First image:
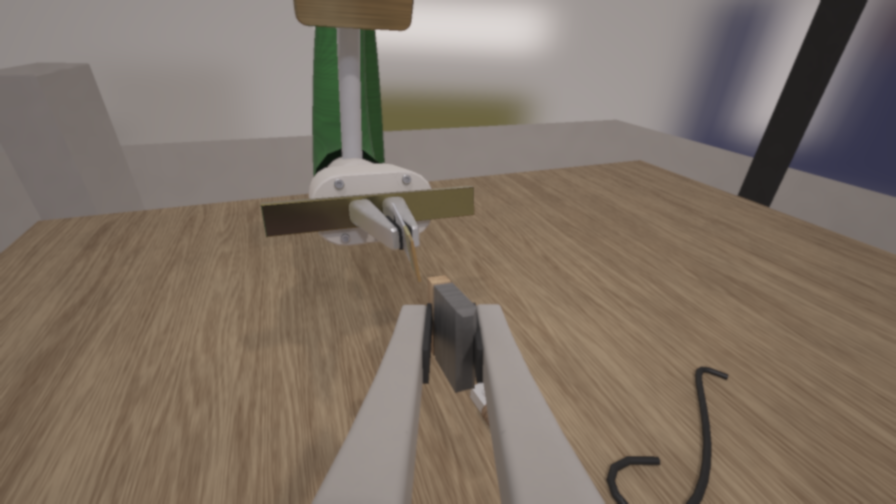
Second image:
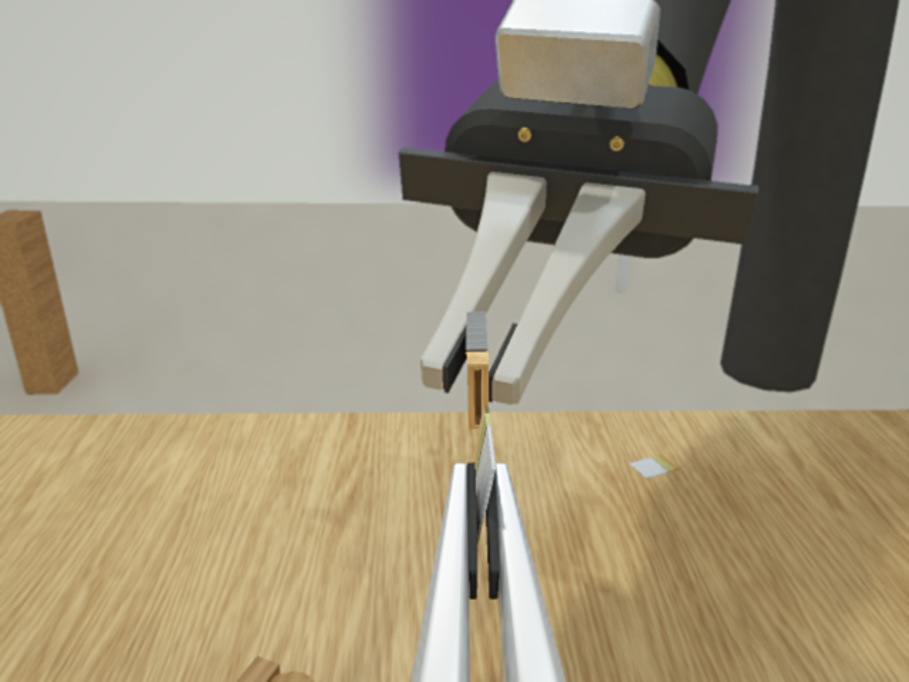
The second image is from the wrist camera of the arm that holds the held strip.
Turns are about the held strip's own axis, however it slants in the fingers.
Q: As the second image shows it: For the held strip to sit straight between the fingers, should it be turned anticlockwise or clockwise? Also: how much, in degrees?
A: Anticlockwise, 10°
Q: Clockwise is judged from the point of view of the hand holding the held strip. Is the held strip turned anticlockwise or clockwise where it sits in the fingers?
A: Clockwise
